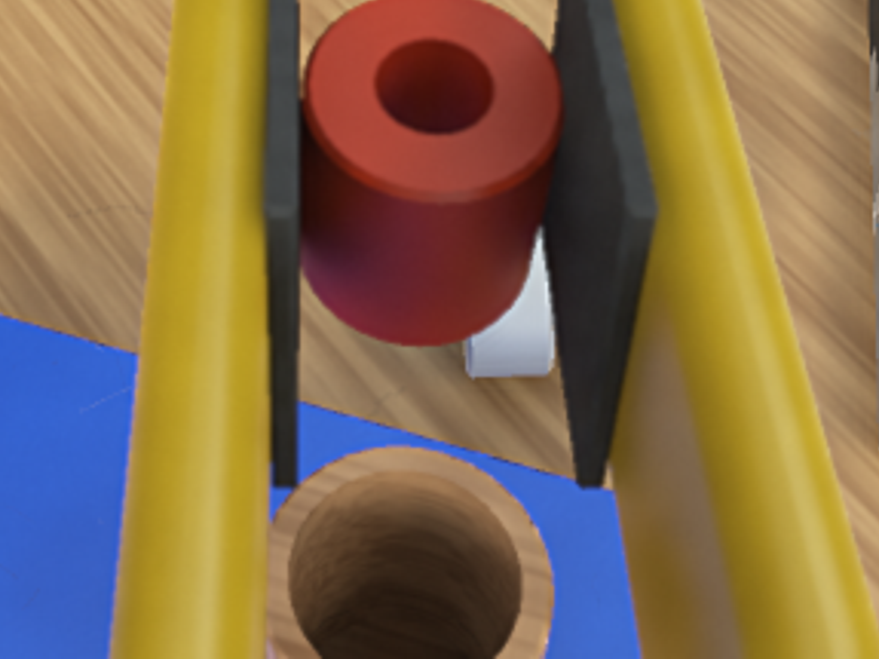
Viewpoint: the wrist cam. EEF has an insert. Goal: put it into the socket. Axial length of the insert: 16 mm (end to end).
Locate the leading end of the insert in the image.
(414, 239)

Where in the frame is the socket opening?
(404, 576)

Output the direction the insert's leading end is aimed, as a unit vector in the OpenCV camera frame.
[-0.02, 0.68, 0.73]

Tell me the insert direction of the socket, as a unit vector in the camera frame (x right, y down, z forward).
[0.00, 0.76, 0.65]

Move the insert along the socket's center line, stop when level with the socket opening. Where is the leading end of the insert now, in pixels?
(398, 458)

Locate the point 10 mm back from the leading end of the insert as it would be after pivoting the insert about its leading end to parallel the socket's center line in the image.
(421, 133)

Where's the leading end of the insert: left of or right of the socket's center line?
Left

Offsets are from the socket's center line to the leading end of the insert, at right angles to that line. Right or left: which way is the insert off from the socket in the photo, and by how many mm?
Left, 1.1 mm

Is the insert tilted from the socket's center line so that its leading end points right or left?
Left

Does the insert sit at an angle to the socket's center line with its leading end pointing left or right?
Left

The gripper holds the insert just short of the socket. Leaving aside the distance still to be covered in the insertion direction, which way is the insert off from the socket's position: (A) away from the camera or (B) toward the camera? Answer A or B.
A

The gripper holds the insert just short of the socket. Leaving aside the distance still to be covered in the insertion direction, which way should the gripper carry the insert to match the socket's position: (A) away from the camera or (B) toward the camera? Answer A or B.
B

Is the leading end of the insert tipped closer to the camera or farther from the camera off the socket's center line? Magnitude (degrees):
6 degrees farther
